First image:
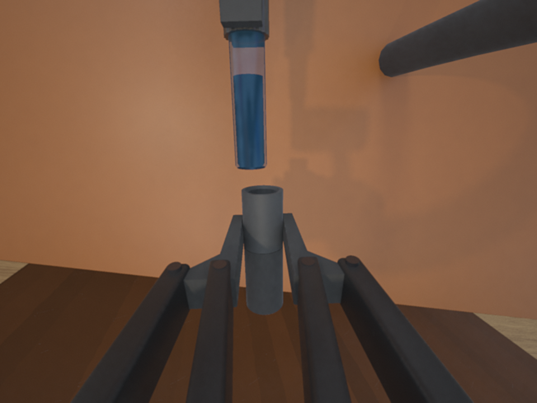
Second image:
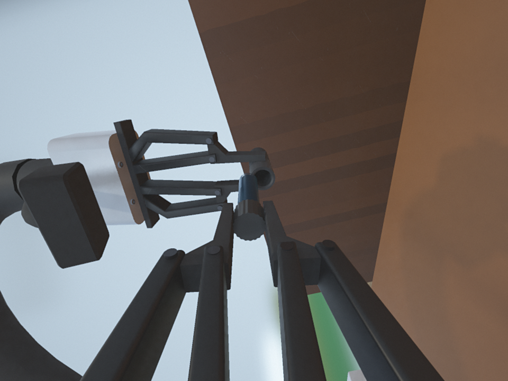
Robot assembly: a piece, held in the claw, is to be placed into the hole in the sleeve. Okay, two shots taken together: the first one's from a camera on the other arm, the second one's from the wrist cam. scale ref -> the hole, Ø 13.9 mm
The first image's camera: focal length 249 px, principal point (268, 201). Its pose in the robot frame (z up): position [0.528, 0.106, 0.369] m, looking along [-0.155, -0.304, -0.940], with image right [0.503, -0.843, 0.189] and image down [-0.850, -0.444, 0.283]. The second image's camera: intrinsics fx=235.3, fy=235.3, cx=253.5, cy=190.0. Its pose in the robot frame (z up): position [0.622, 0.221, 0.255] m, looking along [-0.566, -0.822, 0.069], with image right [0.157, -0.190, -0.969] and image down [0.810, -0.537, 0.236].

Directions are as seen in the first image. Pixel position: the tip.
(251, 167)
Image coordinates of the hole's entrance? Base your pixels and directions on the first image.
(262, 189)
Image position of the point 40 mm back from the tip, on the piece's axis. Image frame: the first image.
(247, 56)
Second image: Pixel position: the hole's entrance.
(262, 178)
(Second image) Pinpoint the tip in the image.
(248, 180)
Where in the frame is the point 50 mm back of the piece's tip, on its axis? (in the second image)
(249, 216)
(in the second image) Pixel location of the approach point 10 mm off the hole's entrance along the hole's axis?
(263, 183)
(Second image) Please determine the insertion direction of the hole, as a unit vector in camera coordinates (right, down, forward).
[-0.04, -0.41, 0.91]
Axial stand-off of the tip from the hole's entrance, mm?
12.2 mm
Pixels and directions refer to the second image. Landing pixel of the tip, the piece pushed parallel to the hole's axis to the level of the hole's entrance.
(247, 175)
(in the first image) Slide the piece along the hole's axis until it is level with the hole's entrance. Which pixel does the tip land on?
(252, 196)
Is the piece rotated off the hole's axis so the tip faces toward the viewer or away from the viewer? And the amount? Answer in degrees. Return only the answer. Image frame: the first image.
away, 1 degree
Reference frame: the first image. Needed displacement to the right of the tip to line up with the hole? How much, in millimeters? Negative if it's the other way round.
4.5
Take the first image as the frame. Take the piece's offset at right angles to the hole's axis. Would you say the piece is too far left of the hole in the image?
Yes
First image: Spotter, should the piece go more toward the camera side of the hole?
No
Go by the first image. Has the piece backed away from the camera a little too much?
No
